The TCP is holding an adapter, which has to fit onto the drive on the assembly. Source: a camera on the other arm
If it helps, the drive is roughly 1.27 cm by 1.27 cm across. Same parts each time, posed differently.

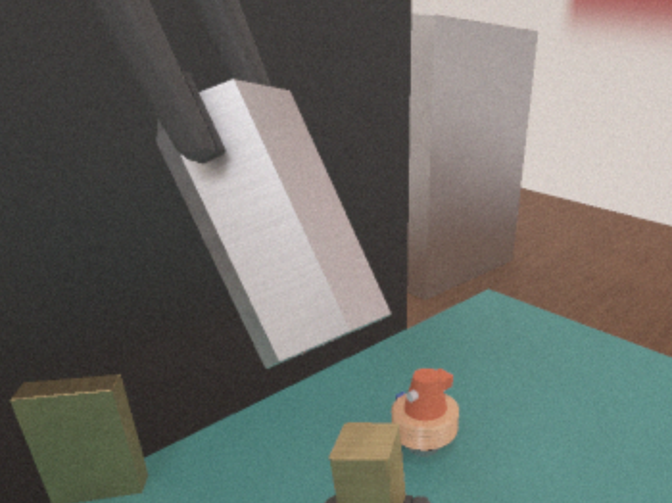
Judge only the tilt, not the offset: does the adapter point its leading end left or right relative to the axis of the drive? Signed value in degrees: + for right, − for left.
16
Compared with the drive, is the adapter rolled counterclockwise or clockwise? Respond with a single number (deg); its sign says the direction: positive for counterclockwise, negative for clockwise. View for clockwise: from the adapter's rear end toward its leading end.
12
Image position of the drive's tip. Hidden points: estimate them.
(365, 440)
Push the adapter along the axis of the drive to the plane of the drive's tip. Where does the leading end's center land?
(345, 447)

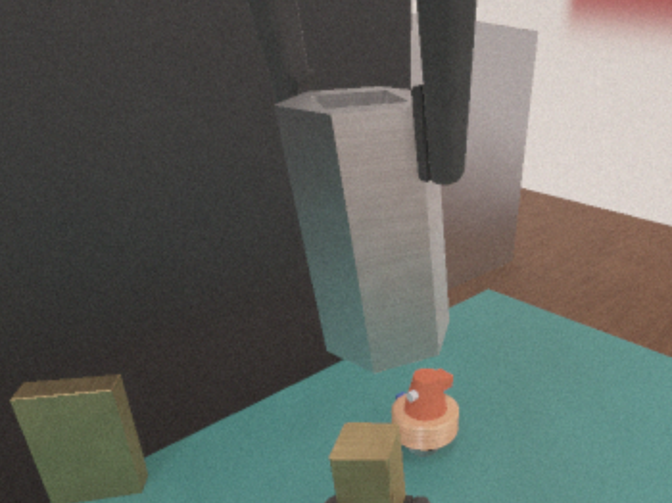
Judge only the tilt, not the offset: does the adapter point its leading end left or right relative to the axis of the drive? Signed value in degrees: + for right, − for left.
2
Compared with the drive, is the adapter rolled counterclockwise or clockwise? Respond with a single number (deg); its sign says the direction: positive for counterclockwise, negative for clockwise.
27
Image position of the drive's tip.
(365, 440)
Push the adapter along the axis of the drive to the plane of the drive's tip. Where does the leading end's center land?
(399, 427)

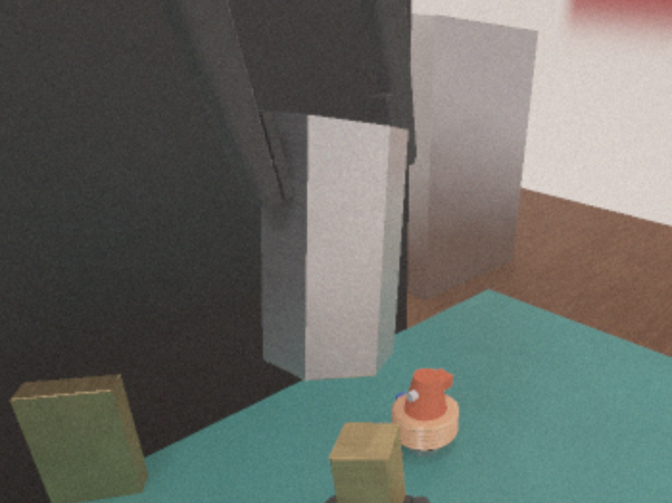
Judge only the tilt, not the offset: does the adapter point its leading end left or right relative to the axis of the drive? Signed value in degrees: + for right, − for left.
-9
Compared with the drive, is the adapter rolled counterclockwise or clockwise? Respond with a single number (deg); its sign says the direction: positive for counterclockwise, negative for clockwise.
-34
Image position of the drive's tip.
(365, 440)
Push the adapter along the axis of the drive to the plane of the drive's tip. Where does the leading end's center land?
(343, 433)

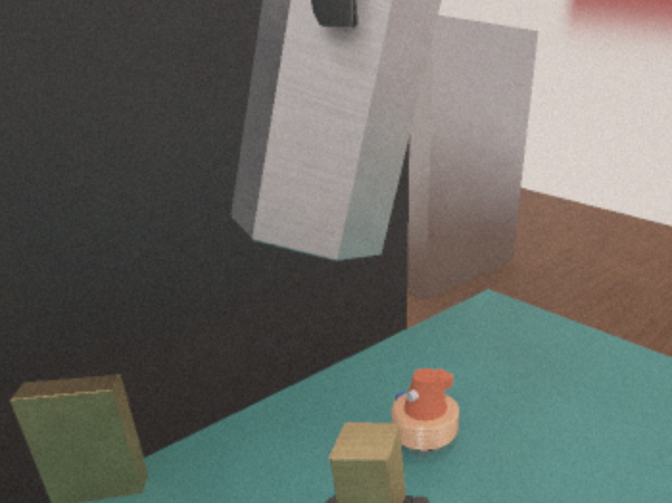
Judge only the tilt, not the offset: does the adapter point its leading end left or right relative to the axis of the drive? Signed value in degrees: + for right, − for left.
-18
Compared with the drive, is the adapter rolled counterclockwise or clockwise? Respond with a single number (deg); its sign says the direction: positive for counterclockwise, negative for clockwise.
9
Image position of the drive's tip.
(365, 440)
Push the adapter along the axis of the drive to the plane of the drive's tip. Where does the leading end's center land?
(341, 444)

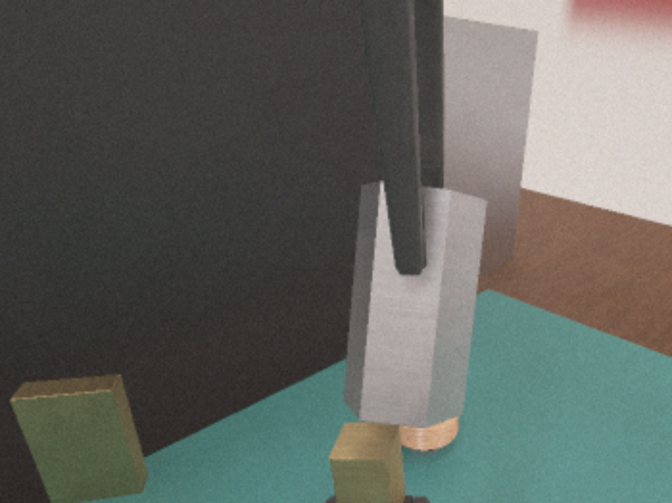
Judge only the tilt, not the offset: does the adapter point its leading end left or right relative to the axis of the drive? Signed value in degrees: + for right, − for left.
-11
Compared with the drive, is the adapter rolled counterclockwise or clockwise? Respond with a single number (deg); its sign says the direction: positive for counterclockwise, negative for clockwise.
0
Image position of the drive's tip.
(365, 440)
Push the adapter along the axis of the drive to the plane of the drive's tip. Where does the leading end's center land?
(405, 435)

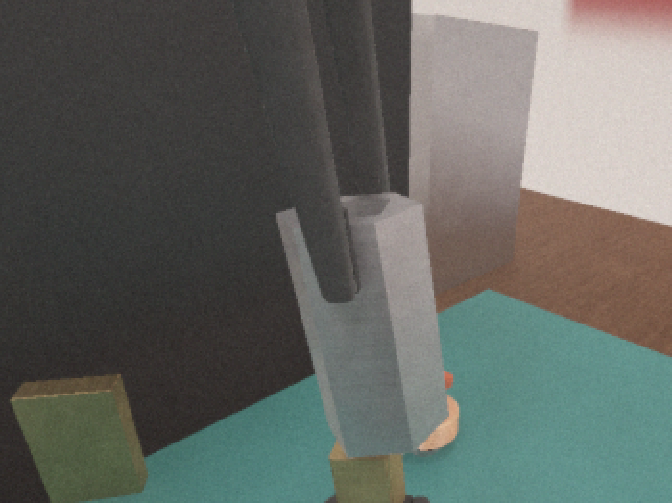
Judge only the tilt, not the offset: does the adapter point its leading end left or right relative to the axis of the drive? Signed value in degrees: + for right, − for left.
4
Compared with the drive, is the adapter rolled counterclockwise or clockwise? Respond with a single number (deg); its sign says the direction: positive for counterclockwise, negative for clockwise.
3
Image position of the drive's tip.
(365, 440)
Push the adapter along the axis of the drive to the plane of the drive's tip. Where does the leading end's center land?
(391, 441)

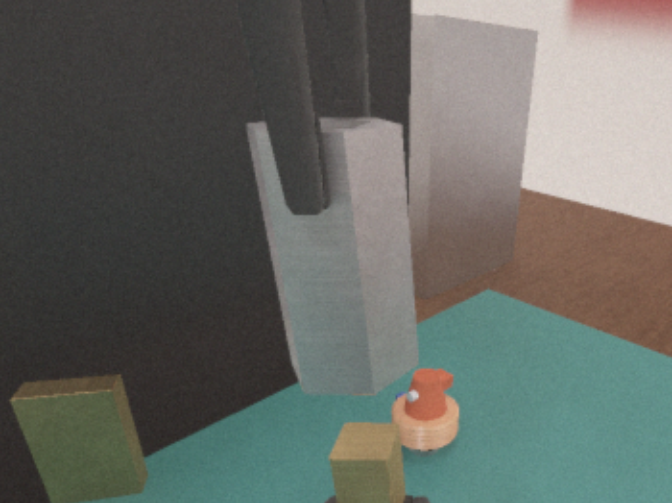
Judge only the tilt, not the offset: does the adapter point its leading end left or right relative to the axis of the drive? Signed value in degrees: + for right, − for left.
0
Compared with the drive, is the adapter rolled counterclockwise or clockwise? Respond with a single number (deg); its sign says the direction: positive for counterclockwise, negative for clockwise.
0
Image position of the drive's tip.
(365, 440)
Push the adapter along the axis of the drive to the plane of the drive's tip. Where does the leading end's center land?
(365, 440)

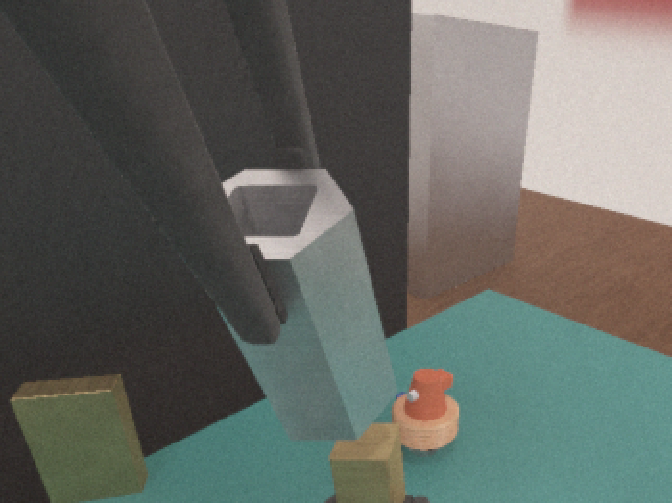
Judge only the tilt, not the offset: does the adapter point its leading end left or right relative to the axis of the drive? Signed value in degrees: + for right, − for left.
7
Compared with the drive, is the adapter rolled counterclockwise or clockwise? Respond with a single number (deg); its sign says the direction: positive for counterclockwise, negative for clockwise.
2
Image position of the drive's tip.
(365, 440)
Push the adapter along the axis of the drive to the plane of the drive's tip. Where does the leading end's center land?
(343, 439)
